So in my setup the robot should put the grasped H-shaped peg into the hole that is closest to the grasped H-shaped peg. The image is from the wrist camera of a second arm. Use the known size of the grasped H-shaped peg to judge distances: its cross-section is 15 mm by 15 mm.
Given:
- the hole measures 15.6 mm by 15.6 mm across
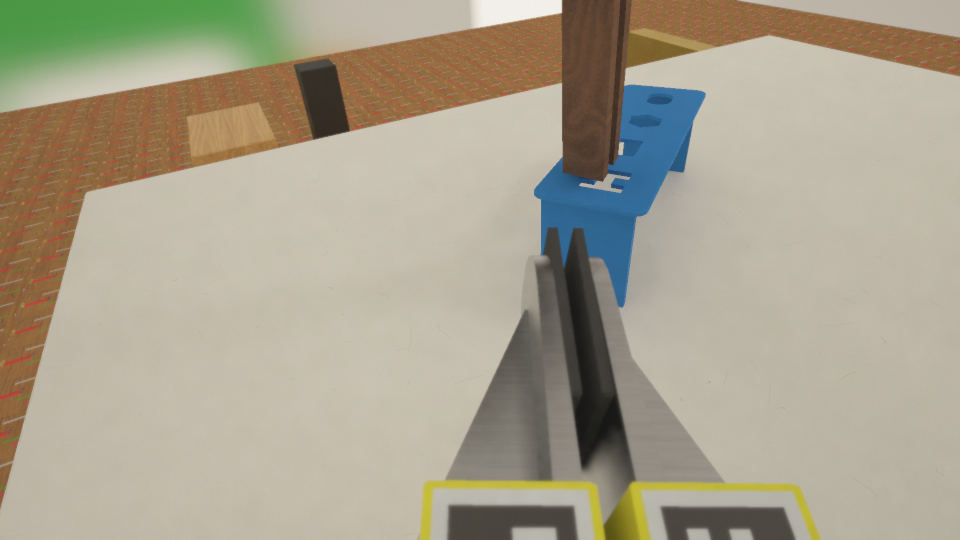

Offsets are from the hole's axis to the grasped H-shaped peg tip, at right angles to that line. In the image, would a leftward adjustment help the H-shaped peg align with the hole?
No
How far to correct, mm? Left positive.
-5.4 mm
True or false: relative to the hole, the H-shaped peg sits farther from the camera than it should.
True
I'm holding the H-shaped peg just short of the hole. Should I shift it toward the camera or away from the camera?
I should shift it toward the camera.
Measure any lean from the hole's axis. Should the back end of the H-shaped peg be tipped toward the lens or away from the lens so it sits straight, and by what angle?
Away from the lens, 11°
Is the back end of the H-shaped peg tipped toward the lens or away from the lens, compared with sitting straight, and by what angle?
Toward the lens, 11°
